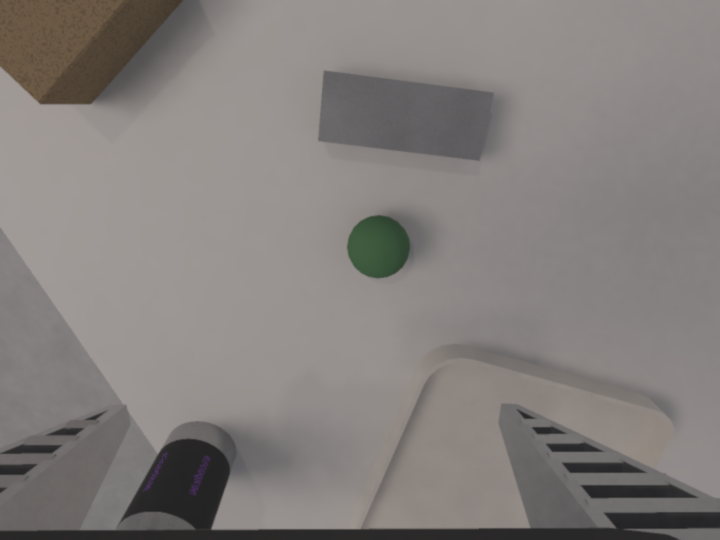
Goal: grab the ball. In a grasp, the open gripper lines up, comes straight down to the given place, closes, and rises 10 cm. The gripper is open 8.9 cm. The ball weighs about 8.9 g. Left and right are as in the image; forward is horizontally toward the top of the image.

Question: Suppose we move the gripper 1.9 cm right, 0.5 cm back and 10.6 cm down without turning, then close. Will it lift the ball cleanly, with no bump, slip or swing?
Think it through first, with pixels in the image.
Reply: Open fingertips: (281, 272) and (470, 272)
Their height above the table: 2.7 cm
Way in: clear.
The fingers overlap it by 0.3 cm from their tips.
They meet a corner or a slope.
That's too steep for friction to hold.
Answer: No.
